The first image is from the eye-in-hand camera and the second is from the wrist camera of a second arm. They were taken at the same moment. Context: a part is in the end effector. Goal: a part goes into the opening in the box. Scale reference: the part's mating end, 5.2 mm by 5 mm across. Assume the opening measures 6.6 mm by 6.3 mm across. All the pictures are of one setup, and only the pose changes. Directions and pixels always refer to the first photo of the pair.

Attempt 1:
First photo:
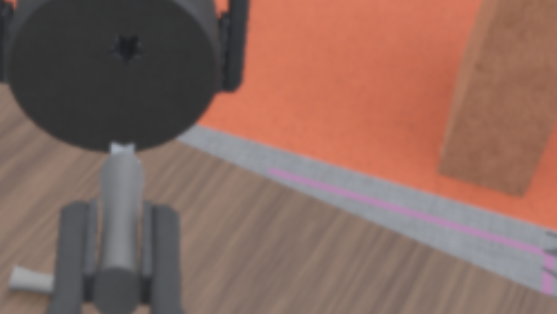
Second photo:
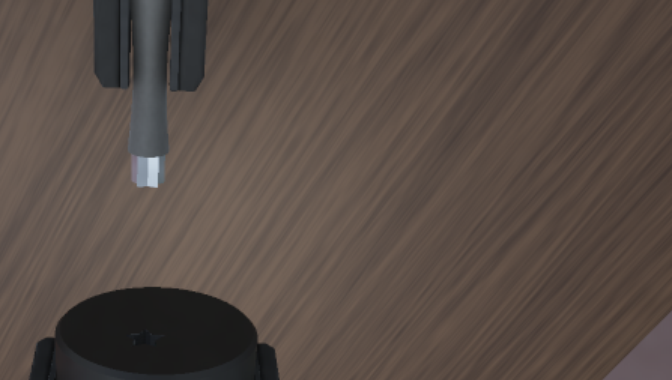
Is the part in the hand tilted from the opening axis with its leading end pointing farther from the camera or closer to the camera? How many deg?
0.0°
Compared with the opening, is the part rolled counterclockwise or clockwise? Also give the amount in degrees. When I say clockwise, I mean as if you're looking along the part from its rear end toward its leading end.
0.0°
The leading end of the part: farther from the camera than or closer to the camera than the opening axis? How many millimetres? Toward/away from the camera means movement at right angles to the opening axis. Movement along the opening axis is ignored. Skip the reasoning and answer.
0.0 mm
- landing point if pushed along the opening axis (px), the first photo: (127, 48)
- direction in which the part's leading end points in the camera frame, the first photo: [-0.01, -0.63, 0.77]

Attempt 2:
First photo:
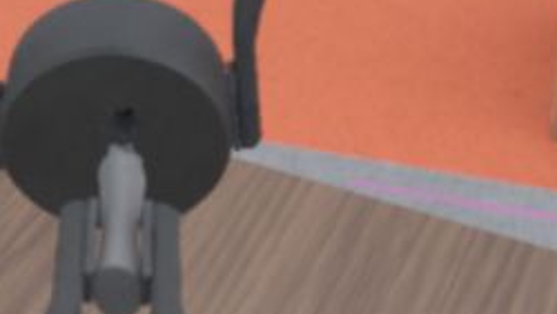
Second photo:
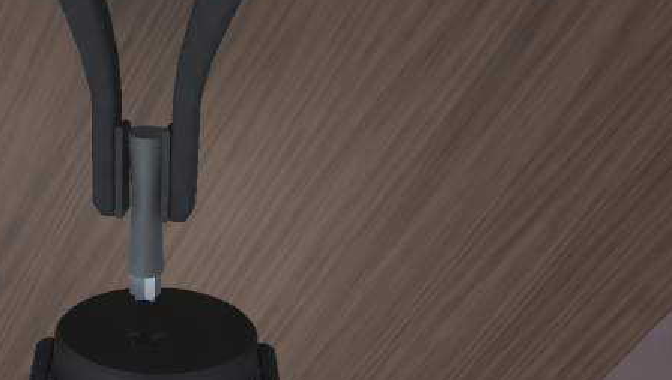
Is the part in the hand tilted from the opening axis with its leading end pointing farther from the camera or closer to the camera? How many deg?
0.1° closer
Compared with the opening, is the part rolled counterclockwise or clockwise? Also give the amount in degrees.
0.0°
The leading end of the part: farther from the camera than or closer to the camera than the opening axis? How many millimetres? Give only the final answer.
0.2 mm closer
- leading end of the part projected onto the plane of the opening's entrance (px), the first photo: (124, 120)
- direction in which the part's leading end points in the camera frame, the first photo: [-0.01, -0.64, 0.77]
